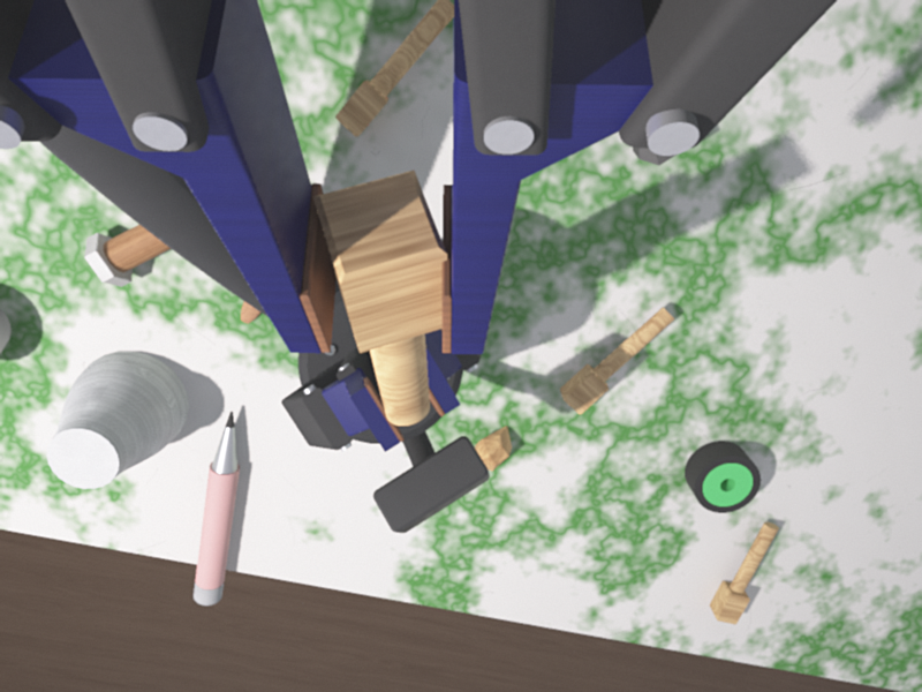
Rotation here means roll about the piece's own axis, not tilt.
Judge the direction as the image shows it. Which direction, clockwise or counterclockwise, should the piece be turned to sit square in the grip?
clockwise
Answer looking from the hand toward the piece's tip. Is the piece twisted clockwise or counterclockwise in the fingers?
counterclockwise
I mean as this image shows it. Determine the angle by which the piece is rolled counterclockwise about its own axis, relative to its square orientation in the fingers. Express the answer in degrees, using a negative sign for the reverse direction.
19
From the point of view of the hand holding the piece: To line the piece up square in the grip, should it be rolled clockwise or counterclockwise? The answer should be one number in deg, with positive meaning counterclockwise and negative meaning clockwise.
-19
